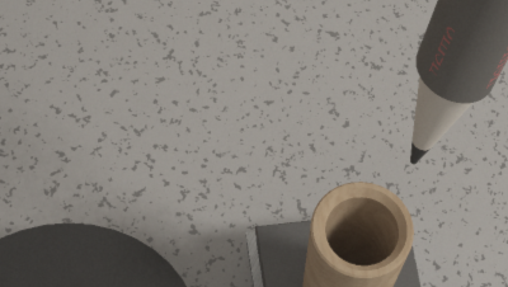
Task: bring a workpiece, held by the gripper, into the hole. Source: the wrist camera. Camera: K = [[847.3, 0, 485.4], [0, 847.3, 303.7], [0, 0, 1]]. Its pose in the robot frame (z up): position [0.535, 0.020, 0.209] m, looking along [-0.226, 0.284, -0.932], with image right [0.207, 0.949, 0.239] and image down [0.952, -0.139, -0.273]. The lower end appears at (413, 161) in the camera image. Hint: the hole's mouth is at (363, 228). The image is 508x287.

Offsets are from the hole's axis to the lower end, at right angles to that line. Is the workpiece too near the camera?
No
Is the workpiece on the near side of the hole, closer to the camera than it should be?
No
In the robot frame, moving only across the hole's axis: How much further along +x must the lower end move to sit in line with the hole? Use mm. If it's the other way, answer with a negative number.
5.7
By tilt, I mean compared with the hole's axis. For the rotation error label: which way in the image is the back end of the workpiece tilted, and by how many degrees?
Right, 3°
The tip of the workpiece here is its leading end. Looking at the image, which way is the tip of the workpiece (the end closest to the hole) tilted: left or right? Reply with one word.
left
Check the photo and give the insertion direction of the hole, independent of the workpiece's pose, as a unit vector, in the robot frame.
[0.00, 0.00, -1.00]
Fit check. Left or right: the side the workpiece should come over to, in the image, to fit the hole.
Left
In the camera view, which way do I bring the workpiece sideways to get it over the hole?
To the left
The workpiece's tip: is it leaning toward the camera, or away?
toward
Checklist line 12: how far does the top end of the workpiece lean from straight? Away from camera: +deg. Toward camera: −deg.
10°
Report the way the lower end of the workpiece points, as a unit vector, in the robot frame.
[0.13, -0.12, -0.98]
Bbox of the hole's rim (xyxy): [325, 194, 399, 263]
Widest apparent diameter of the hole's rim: 75 px
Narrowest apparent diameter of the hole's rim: 68 px
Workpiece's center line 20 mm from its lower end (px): (446, 88)
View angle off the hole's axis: 22°
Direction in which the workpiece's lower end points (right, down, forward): [-0.33, 0.41, 0.85]
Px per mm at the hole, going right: 5.5
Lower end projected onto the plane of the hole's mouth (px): (400, 195)
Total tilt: 10°
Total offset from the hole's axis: 10.0 mm
